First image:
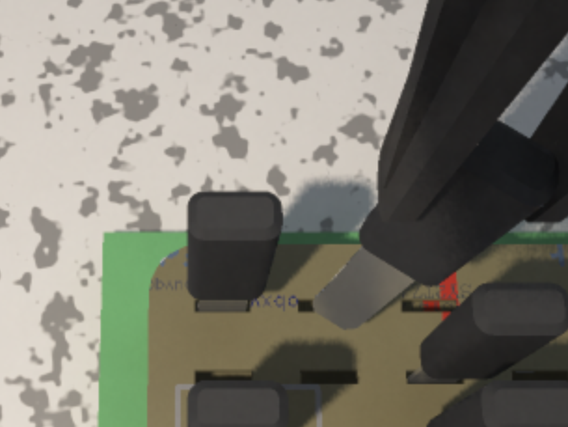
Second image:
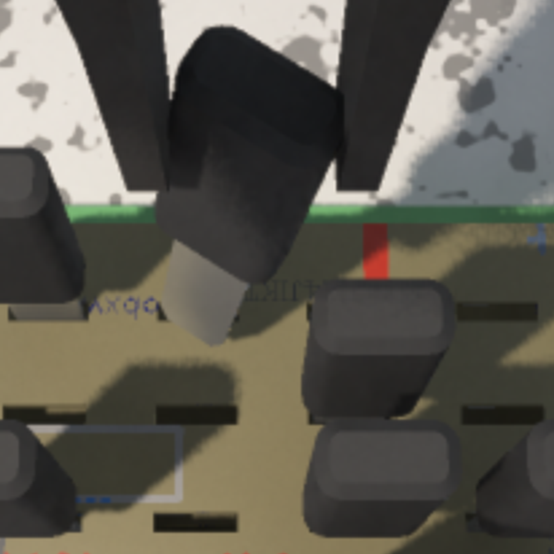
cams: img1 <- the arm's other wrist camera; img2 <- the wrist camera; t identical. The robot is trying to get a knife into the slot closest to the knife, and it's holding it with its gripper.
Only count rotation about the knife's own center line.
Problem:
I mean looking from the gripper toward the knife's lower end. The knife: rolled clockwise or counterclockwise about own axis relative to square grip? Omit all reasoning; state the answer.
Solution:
clockwise
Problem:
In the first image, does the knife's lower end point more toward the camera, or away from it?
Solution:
away
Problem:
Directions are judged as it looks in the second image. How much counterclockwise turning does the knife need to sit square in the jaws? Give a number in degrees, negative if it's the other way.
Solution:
+31.7
